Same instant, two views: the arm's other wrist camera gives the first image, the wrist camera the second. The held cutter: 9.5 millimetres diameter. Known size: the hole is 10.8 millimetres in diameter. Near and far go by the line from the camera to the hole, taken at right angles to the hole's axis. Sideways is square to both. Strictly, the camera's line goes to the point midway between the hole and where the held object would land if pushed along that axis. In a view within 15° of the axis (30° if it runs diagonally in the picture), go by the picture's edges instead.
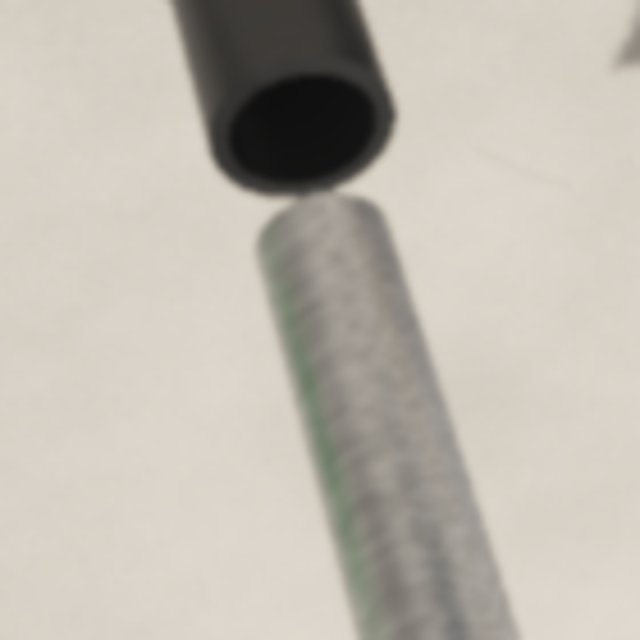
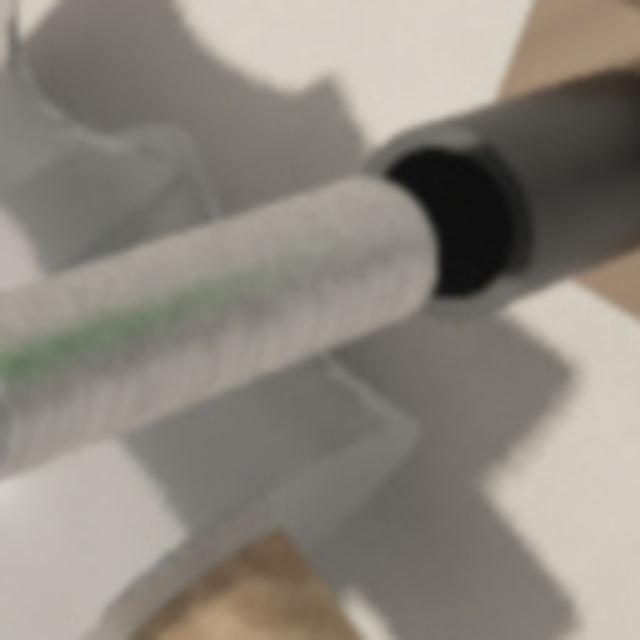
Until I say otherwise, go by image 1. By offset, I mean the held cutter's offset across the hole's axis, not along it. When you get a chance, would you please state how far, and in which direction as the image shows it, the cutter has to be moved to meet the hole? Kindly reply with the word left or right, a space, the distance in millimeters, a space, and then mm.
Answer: right 0.9 mm
